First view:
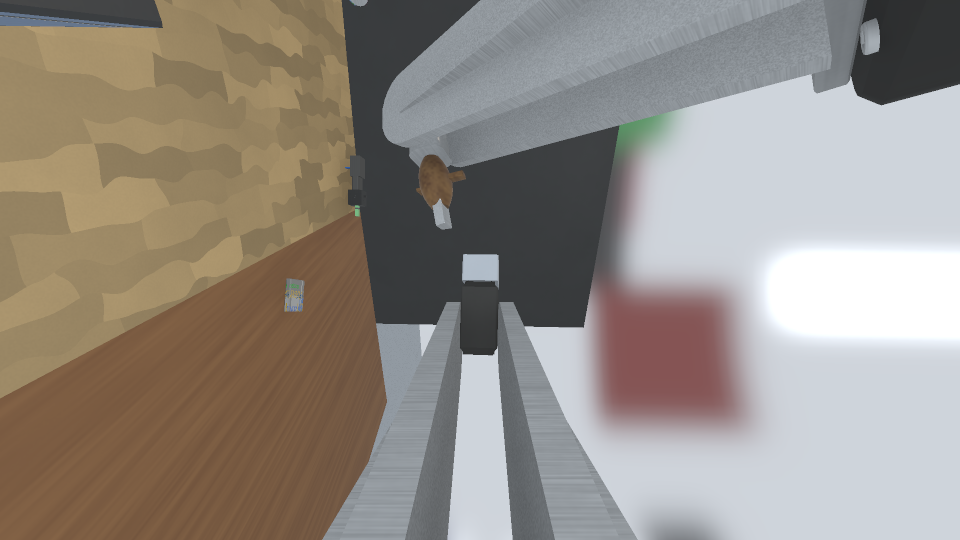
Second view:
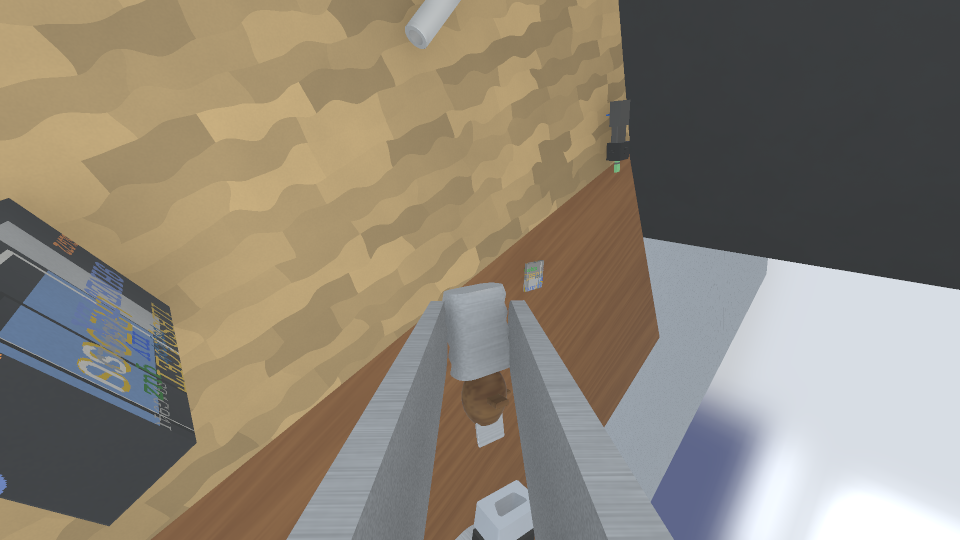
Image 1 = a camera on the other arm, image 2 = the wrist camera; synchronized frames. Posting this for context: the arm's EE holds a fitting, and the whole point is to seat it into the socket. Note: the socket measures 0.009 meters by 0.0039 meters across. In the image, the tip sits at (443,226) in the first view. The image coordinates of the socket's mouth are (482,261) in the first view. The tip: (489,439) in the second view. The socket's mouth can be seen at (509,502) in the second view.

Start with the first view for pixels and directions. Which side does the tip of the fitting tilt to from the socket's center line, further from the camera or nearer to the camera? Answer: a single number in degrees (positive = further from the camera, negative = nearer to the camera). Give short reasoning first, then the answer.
Tip at (443,226)
20 mm back along its center line: (431,157)
If it were straight, that would be at (447,159)
The difference has a component of 2.9 px nearer to the camera
At about 1.79 px/mm, that's 2.9 / 1.79 = 1.6 mm
Its tail end leans asin(1.6 / 20) = 5° that way, so its tip points further from the camera
Answer: 5
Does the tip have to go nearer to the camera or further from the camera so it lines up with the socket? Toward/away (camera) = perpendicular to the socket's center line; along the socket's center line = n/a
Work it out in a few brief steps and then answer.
The first view: tip at (443,226), socket at (482,261)
The second view: tip at (489,439), socket at (509,502)
Let g be the gap along the axis, d the offset away from the first view's camera, and s the offset to the right in the first view
s ≈ -10.7 mm
In the first view it looks 9.1 mm out along the axis: 0.97 g - 0.23 d - 0.01 s = 9.1
In the second view it looks 12.6 mm out along the axis: 0.72 g + 0.58 d - 0.38 s = 12.6
Solving: g = 9.9 mm, d = 2.5 mm
Answer: nearer
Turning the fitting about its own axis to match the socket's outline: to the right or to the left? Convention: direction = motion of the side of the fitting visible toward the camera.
right
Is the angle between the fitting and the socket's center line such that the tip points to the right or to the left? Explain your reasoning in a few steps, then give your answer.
Tip at (443,226)
20 mm back along its center line: (431,157)
If it were straight, that would be at (447,159)
The difference has a component of 15.7 px to the left
At about 3.55 px/mm, that's 15.7 / 3.55 = 4.4 mm
Its tail end leans asin(4.4 / 20) = 13° that way, so its tip points to the right
Answer: right
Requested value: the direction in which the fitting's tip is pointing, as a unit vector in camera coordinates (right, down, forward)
[0.19, 0.98, -0.11]
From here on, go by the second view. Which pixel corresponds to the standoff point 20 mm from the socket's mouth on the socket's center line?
(520,430)
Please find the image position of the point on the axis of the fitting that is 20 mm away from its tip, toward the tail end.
(481,366)
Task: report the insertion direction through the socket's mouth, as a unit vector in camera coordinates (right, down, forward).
[-0.12, 0.97, 0.22]
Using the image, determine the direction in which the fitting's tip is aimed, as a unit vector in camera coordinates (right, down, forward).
[0.10, 0.99, 0.12]
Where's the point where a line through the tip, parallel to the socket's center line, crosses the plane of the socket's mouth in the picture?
(484,471)
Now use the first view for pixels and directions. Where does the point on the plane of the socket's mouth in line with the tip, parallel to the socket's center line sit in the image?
(441,261)
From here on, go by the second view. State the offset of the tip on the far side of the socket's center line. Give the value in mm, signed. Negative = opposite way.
8.3
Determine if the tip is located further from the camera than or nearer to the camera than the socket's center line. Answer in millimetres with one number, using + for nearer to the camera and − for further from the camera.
-8.3
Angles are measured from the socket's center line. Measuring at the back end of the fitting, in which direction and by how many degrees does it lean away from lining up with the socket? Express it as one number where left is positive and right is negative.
+13°
